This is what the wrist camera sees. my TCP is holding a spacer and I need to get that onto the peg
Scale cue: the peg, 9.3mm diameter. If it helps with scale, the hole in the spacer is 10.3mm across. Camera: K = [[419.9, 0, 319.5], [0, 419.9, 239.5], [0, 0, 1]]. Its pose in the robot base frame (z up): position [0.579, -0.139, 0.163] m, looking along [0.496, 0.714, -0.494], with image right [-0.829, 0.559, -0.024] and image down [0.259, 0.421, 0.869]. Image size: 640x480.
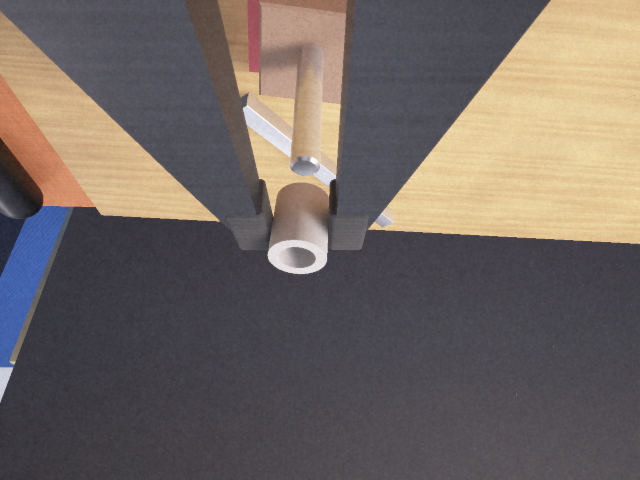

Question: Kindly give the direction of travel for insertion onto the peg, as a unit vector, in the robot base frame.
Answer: [0.00, 0.00, -1.00]
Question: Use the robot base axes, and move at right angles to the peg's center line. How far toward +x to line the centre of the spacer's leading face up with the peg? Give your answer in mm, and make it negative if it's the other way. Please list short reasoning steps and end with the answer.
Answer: Move to the right ≈ 0.0 mm, along [-0.79, 0.61, 0.00]
Move further from the camera ≈ -5.8 mm, along [0.61, 0.79, 0.00]
x: 0.0 × -0.79 + -5.8 × 0.61 = -3.5 mm
Answer: -3.5
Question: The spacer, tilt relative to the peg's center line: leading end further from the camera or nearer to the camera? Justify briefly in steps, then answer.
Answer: If it were straight, the spacer would be seen about 55° from end-on
It's seen about 48° from end-on
Its rear end leans 55 - 48 = 7° nearer to the camera, so its leading end points further from the camera
Answer: Further
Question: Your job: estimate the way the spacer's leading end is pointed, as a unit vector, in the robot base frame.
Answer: [0.05, 0.12, -0.99]
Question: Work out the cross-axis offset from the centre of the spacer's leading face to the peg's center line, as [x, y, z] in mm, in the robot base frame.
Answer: [-3.5, -4.6, 0.0]
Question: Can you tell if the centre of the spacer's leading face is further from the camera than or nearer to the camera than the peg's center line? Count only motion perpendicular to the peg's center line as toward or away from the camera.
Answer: Further
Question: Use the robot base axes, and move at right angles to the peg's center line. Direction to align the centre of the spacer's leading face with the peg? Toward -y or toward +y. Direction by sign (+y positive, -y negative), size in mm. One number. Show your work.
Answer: Move to the right ≈ 0.0 mm, along [-0.79, 0.61, 0.00]
Move further from the camera ≈ -5.8 mm, along [0.61, 0.79, 0.00]
y: 0.0 × 0.61 + -5.8 × 0.79 = -4.6 mm
Answer: -4.6
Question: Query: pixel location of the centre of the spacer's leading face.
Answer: (303, 200)
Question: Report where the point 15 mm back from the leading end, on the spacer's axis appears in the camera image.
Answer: (299, 239)
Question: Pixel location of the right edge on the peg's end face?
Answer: (317, 169)
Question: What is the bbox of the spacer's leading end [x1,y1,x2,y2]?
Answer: [276, 181, 329, 217]
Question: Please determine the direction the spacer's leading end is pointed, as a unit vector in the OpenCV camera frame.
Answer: [0.05, -0.80, 0.60]
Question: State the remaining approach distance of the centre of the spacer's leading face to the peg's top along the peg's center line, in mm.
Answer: 7.8 mm
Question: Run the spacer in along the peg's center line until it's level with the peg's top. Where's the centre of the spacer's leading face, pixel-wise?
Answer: (304, 180)
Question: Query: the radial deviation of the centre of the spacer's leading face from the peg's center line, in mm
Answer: 5.8
